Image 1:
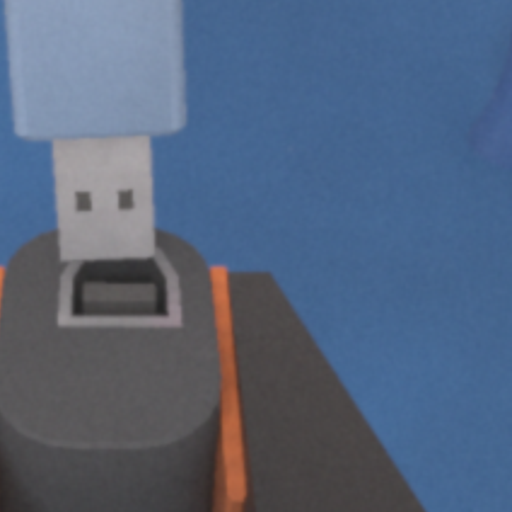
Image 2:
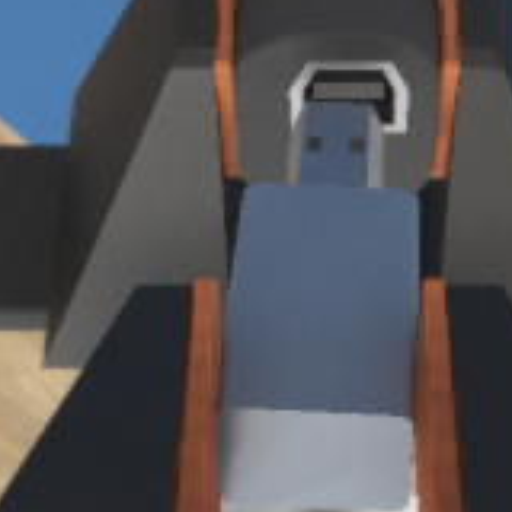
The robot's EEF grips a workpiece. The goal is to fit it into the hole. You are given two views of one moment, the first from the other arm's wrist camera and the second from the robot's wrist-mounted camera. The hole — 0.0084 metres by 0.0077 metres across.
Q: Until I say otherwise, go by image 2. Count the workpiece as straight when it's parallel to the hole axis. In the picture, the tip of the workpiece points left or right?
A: right
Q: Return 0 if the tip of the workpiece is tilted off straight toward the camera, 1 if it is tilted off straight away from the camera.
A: 1
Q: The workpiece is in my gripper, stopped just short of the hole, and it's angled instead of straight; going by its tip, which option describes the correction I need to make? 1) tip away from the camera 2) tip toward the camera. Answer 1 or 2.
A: 2
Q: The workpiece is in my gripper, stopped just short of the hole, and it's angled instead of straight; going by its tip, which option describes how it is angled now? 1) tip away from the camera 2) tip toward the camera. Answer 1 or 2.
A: 1
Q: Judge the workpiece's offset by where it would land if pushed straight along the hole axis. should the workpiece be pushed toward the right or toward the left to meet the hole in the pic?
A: toward the right
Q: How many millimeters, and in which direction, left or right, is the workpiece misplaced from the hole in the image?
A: 1 mm, left
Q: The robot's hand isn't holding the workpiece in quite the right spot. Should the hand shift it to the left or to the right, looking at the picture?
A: It should shift it to the right.
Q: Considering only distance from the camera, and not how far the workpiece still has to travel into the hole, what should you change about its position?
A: Move it farther from the camera
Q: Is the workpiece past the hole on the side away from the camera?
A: No
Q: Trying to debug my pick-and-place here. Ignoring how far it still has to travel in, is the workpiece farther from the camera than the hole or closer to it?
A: Closer
